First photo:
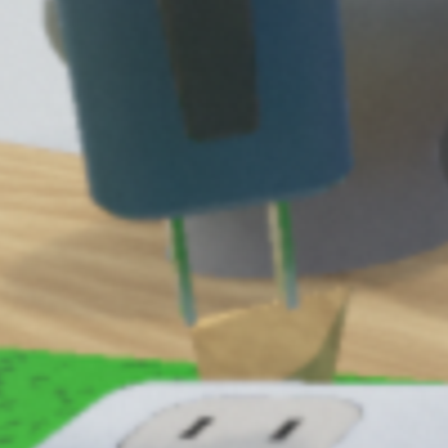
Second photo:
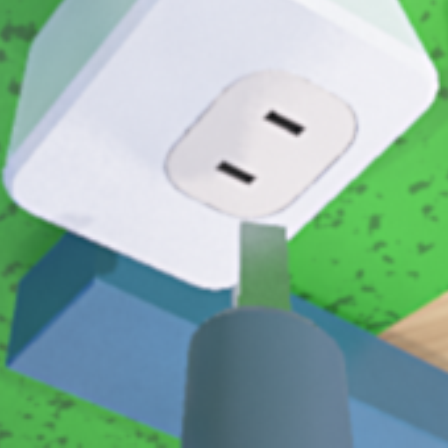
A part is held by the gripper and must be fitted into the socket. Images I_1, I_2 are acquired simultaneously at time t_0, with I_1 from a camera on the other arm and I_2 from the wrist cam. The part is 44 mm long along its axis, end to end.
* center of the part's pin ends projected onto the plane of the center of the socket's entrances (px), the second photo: [243, 156]

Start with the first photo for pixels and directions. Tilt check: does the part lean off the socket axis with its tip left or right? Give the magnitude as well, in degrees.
left, 1.3°
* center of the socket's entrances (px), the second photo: [260, 148]
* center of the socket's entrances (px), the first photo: [241, 428]

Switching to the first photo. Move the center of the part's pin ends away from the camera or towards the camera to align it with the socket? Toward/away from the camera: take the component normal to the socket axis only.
away

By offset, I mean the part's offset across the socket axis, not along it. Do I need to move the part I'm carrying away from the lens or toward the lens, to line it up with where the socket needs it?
I need to move it away from the lens.
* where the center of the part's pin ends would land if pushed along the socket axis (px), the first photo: [257, 432]
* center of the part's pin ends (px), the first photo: [238, 309]
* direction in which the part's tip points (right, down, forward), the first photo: [0.06, 0.85, 0.52]
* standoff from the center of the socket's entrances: 16.5 mm
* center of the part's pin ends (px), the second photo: [259, 256]

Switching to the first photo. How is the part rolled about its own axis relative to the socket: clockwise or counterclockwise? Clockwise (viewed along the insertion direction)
counterclockwise

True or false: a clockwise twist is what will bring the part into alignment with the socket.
True

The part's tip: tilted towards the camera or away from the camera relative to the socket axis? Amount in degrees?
away, 8.3°

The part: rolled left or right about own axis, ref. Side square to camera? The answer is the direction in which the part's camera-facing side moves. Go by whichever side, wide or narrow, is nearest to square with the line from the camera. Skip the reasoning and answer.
right
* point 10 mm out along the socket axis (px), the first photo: [229, 355]

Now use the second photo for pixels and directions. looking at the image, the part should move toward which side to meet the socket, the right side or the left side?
the right side

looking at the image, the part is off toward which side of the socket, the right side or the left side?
the left side
